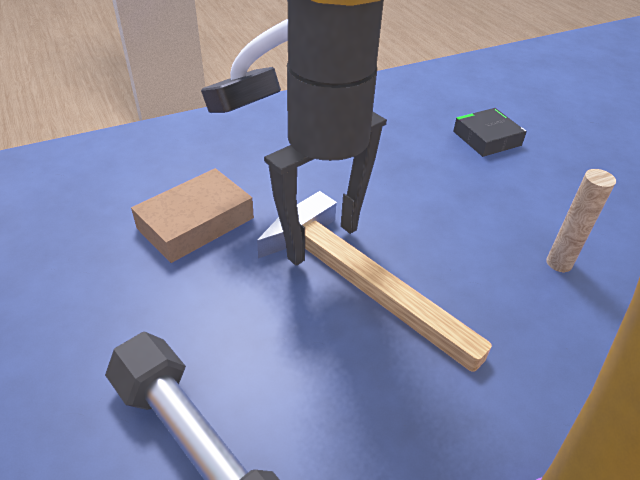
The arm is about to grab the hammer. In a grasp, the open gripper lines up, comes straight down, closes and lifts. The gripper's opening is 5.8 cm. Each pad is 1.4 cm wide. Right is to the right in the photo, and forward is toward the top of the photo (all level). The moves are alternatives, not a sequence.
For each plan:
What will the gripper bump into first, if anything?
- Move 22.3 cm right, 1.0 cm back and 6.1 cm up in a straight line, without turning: The hammer
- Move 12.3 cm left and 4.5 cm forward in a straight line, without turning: The hammer
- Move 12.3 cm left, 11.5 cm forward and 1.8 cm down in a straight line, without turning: The hammer
